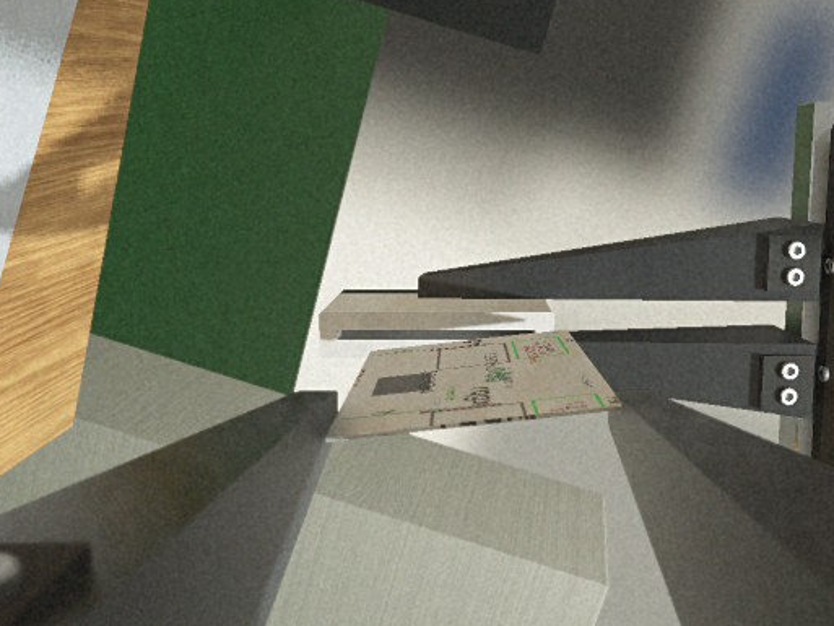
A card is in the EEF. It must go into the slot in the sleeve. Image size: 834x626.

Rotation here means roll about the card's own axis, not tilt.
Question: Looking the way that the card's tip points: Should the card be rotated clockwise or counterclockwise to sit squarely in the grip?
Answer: clockwise

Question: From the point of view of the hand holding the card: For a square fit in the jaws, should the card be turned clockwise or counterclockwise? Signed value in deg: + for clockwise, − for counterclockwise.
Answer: 6

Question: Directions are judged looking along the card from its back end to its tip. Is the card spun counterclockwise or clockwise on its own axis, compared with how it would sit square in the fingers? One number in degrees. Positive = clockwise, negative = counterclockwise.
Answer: -6
